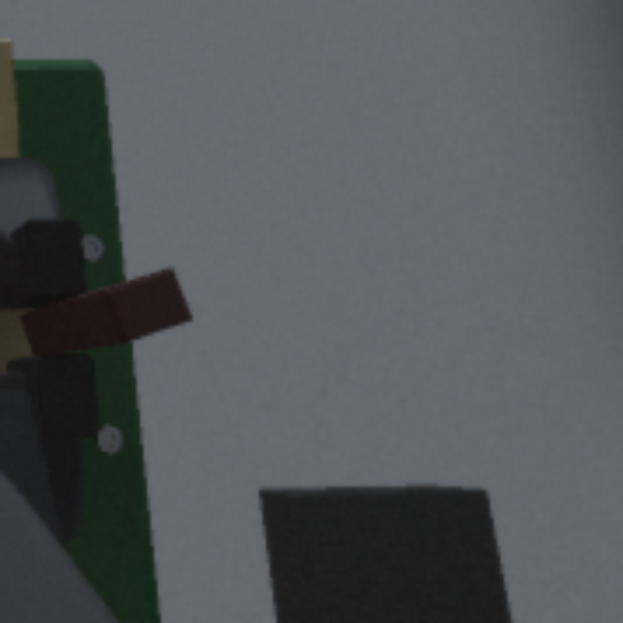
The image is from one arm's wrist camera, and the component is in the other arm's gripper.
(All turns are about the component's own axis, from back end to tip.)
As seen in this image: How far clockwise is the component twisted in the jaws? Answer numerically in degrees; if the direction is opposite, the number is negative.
-16
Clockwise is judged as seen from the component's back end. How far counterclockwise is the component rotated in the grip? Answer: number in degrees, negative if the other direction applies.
-16
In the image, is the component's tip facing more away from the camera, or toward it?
toward
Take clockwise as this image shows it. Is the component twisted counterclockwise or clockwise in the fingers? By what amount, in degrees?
16° counterclockwise
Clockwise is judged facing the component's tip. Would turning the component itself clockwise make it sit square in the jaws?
yes
